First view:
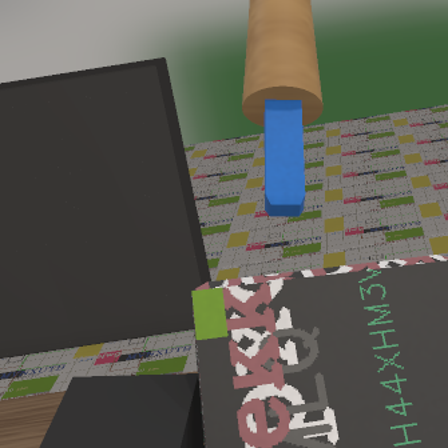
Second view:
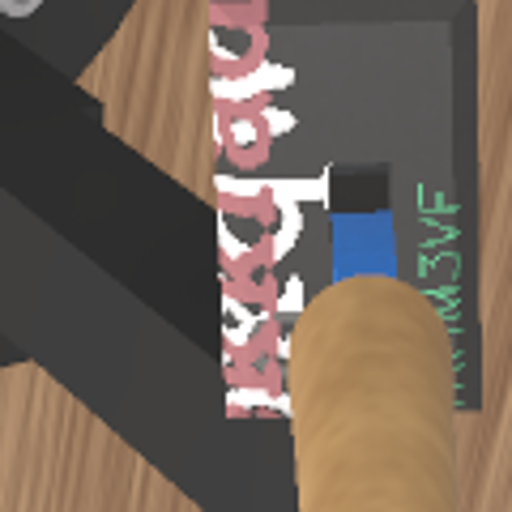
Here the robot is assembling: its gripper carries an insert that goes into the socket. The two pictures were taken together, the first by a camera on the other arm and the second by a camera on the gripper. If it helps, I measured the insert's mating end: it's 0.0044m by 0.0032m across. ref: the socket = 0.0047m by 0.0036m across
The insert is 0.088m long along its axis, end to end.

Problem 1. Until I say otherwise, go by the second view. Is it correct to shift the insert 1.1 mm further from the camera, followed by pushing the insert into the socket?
No. Swing the insert's rear end 7° nearer to the camera, pivoting on its tip. Then make that move, and guide it straight in.
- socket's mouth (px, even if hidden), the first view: (311,300)
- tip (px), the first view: (285,210)
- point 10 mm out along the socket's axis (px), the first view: (296,218)
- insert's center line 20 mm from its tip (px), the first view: (281,76)
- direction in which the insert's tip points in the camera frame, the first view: [0.06, 0.78, -0.62]
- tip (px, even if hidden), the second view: (362,241)
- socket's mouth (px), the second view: (359,203)
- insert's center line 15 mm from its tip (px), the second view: (370,366)
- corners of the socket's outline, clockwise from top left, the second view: (327,164), (389,162), (391,241), (330,243)
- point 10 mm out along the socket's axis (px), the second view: (360,254)
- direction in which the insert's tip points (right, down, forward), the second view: [-0.01, -0.44, 0.90]
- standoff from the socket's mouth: 11.2 mm
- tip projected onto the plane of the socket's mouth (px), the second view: (360,184)
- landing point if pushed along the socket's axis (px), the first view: (300,301)
